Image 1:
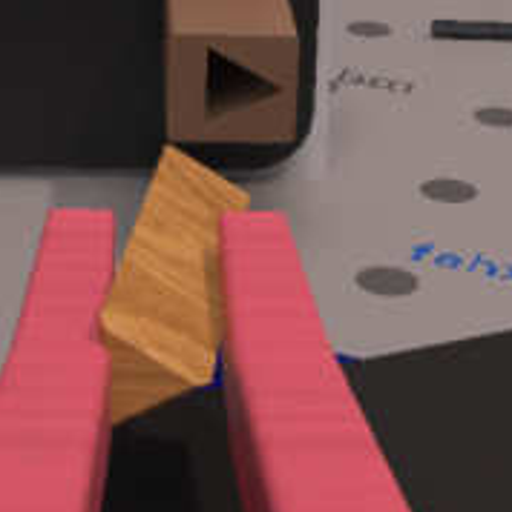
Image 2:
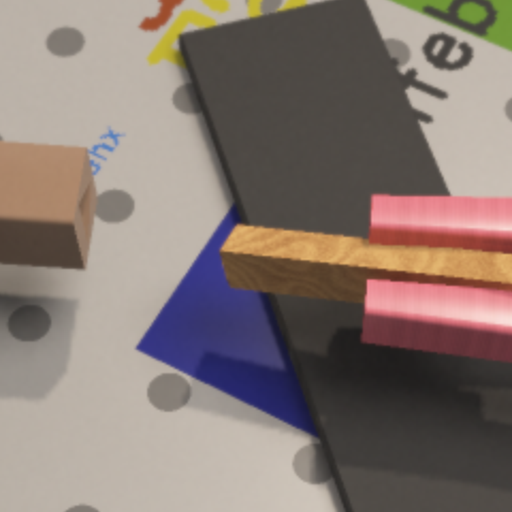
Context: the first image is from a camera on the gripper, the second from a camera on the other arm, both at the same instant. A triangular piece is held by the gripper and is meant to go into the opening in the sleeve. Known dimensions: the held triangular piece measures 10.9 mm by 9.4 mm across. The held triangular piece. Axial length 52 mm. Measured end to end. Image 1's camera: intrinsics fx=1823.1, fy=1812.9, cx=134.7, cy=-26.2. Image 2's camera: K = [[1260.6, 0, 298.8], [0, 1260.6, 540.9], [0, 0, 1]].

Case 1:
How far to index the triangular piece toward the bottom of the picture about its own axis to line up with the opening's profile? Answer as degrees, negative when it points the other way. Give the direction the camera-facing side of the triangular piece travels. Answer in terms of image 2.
0
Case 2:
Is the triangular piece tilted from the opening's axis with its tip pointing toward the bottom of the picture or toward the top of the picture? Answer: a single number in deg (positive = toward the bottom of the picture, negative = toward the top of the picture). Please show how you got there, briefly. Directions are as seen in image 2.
Tip at (226, 254)
30 mm back along its center line: (398, 273)
If it were straight, that would be at (399, 266)
The difference has a component of 6.3 px toward the bottom of the picture
At about 6.01 px/mm, that's 6.3 / 6.01 = 1.0 mm
Its tail end leans asin(1.0 / 30) = 2° that way, so its tip points toward the top of the picture
Answer: -2
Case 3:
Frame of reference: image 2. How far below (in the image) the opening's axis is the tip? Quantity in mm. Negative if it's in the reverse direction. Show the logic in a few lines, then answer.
Tip at (226, 254), opening at (86, 209)
Gap along the axis ≈ 24.7 mm
Pushed straight in, it lands at (83, 244)
Its miss has a component of 34.6 px toward the bottom of the picture
Scale that way ≈ 5.96 px/mm
Offset = 34.6 / 5.96 = 5.8 mm
Answer: 5.8
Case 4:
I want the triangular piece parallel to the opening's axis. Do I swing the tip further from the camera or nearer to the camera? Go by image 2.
nearer
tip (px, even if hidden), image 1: (194, 190)
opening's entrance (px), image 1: (232, 89)
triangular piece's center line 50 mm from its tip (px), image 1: (138, 369)
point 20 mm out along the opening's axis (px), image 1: (241, 154)
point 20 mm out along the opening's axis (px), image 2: (201, 217)
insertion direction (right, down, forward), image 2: [-1.00, -0.07, 0.01]
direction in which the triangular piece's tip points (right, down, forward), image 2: [-0.97, -0.15, 0.17]
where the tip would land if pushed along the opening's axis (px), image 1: (188, 106)
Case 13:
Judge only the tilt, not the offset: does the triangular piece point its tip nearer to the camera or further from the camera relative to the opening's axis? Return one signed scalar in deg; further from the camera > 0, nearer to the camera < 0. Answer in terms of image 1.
8
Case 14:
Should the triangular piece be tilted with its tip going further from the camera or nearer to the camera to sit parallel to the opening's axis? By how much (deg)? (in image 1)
nearer, 8°
